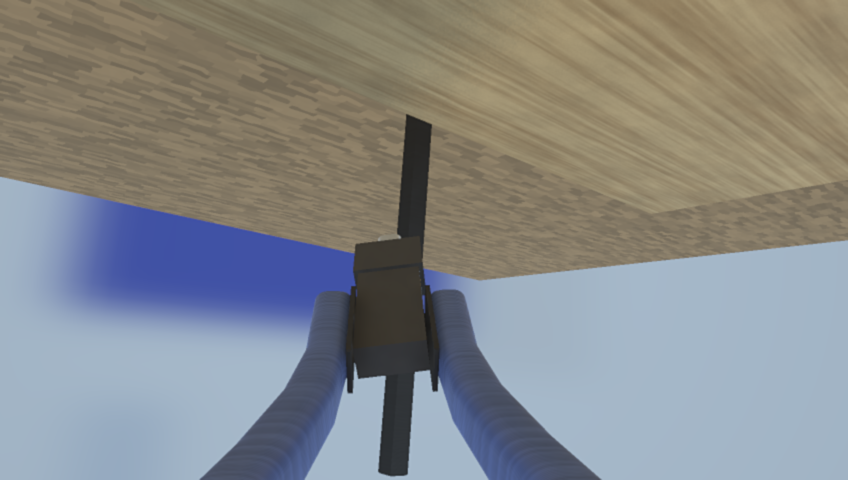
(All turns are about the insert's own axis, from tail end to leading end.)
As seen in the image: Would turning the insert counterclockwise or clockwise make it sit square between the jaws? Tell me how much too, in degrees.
clockwise, 7.5 degrees

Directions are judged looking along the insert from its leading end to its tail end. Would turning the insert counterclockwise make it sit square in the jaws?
yes
